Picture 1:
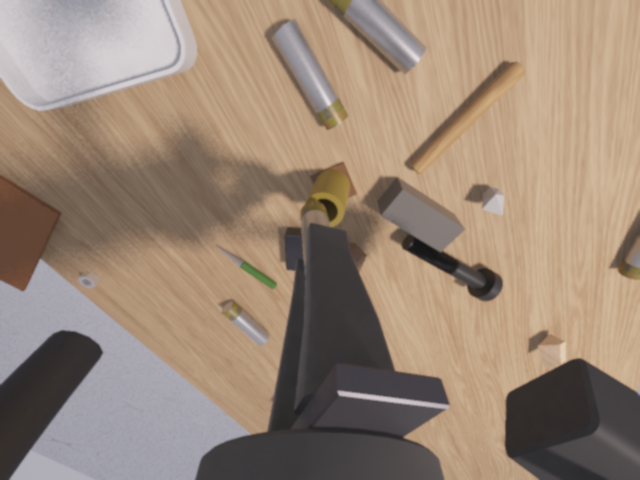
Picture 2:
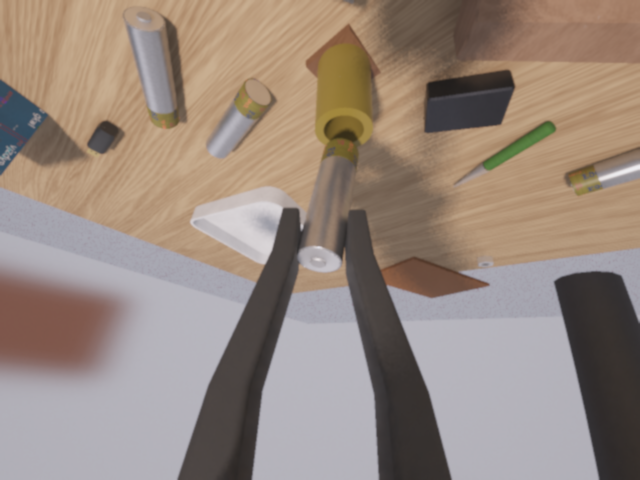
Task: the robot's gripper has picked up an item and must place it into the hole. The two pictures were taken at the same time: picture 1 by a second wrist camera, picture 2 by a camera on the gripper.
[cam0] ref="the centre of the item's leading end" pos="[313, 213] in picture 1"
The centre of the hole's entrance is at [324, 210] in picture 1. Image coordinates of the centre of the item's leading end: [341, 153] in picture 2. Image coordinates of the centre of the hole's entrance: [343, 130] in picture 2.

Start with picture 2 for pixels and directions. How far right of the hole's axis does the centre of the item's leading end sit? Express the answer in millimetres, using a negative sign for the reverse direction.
-1
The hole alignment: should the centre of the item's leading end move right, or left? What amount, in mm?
right, 1 mm
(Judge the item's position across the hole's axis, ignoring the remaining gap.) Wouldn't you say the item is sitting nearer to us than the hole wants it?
No
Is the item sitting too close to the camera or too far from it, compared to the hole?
Too far
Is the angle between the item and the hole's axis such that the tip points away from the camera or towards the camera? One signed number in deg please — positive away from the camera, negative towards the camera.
14.7
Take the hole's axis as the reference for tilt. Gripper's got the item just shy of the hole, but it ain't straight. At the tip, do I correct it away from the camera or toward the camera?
Toward
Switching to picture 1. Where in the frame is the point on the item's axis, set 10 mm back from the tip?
[314, 219]
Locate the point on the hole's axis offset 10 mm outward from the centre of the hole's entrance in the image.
[321, 218]
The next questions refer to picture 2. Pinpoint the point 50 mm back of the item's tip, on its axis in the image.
[324, 230]
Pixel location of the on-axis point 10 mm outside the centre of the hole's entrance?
[343, 147]
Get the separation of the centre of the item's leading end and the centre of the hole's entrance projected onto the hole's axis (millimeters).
9 mm
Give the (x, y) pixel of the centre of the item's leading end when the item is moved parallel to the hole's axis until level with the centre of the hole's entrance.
[341, 139]
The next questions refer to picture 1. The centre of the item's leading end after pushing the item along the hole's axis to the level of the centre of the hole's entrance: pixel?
[315, 206]
